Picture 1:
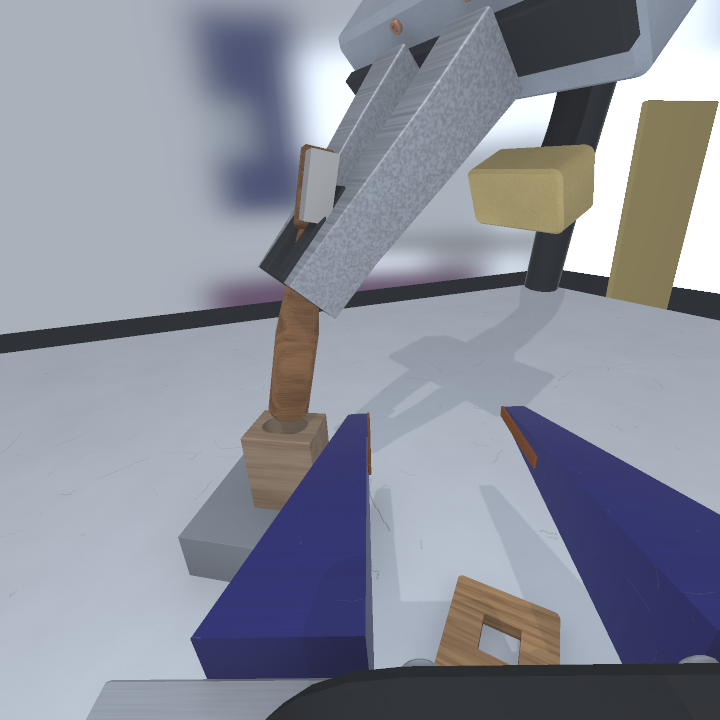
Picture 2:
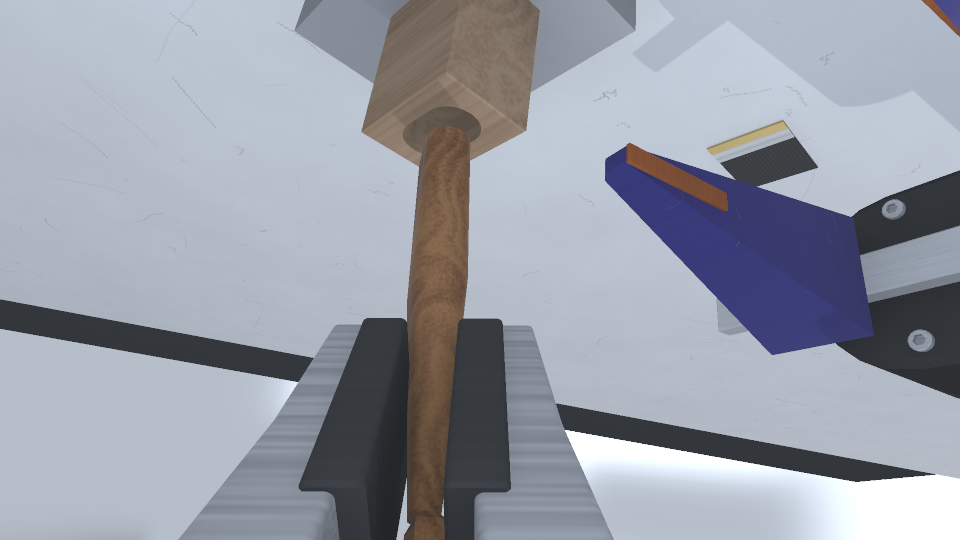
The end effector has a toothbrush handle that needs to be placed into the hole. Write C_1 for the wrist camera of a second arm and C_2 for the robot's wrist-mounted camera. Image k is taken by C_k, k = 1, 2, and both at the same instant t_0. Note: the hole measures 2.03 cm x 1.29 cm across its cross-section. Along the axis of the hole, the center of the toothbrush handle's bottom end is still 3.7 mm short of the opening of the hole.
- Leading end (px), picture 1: [287, 418]
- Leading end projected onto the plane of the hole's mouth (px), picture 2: [447, 130]
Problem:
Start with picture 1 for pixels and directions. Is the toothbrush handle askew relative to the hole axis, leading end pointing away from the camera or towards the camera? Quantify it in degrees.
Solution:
Away, 3°
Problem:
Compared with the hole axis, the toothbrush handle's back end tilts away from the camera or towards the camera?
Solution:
Towards
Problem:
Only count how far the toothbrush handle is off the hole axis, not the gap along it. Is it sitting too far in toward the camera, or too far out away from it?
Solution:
Too far in toward the camera
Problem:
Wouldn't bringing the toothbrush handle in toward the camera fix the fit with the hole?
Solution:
No
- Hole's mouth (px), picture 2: [441, 132]
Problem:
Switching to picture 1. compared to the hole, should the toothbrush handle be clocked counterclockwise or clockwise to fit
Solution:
clockwise
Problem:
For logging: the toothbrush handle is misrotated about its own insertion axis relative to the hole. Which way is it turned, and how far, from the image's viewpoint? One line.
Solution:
counterclockwise 30 degrees
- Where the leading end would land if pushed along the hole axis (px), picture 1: [288, 425]
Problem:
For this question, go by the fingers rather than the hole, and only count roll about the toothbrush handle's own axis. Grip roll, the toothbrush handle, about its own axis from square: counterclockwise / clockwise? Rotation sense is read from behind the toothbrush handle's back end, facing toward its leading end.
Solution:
Clockwise
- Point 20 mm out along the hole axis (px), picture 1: [278, 383]
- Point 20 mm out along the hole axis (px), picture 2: [426, 209]
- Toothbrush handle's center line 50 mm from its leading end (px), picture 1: [300, 305]
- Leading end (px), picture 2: [444, 143]
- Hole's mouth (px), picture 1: [285, 425]
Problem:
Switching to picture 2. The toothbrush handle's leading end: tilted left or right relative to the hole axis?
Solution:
Left
